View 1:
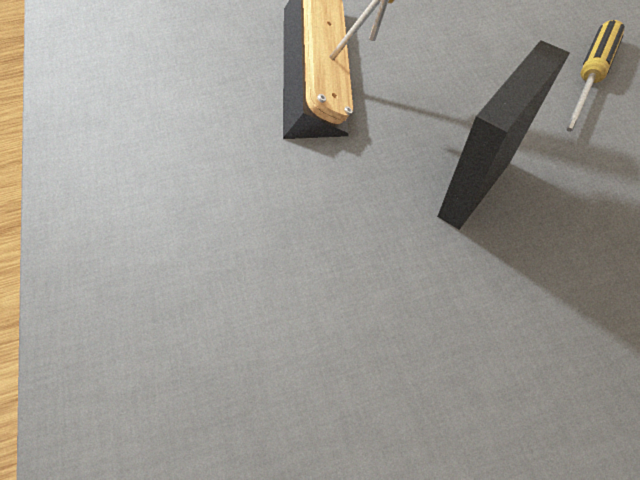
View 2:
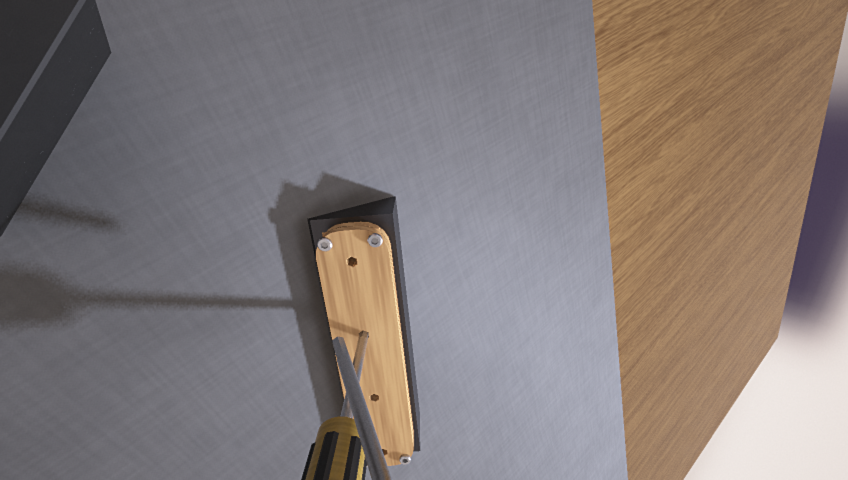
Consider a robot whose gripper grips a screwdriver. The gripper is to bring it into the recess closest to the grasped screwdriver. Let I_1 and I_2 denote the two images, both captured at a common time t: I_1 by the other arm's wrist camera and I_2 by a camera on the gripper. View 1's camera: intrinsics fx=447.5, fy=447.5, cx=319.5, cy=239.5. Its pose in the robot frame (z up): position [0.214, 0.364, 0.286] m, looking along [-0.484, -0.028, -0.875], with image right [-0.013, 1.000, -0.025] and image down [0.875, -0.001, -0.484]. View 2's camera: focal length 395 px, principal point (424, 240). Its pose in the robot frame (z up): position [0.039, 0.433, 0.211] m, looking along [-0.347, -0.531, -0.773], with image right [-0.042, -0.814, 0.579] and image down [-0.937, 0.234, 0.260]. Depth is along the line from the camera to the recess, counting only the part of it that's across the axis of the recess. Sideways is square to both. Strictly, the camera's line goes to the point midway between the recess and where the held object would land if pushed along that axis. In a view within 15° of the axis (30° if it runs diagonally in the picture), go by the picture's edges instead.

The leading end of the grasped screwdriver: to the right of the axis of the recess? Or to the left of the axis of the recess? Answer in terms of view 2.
right
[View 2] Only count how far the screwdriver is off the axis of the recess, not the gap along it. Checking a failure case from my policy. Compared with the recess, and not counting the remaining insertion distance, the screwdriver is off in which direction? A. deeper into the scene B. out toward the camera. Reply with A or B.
A
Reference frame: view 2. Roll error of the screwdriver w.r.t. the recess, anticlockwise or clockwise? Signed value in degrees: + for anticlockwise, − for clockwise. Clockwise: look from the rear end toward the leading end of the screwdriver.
-4
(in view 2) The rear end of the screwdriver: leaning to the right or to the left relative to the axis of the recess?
right
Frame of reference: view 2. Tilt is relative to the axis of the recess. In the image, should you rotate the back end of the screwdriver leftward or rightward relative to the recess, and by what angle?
Leftward, 21°
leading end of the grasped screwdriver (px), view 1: (372, 39)
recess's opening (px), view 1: (334, 95)
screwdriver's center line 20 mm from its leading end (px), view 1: (381, 9)
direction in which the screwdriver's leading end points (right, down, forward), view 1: [-0.21, 0.57, 0.80]
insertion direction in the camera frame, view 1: [-0.55, 0.42, 0.72]
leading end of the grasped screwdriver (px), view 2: (337, 340)
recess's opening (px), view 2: (351, 261)
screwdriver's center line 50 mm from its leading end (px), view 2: (375, 459)
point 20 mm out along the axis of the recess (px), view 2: (344, 282)
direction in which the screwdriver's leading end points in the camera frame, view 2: [-0.38, -0.41, 0.83]
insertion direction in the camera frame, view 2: [-0.02, -0.37, 0.93]
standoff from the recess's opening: 44.2 mm
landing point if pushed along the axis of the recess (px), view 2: (355, 283)
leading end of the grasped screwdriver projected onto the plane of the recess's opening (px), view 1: (333, 84)
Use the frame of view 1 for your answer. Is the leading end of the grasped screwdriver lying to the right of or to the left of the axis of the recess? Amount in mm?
left, 5.6 mm
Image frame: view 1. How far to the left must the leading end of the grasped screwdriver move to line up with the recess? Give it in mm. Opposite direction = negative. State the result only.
-5.6
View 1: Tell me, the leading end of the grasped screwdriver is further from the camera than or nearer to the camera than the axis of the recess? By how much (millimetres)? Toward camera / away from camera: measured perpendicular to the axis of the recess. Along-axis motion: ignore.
further, 9.9 mm
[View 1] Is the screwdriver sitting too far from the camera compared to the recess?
Yes
